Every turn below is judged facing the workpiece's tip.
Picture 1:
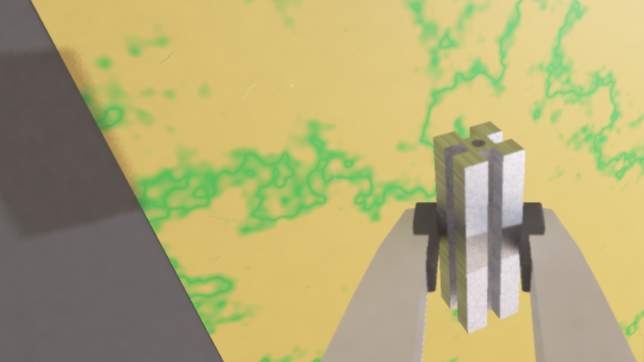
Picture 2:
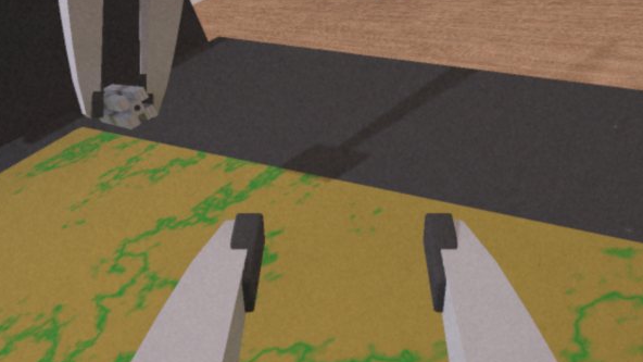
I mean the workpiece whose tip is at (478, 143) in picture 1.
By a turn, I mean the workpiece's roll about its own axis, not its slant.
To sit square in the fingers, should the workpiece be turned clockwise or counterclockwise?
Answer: clockwise
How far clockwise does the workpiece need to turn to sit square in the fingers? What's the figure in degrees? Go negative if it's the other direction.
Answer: 30
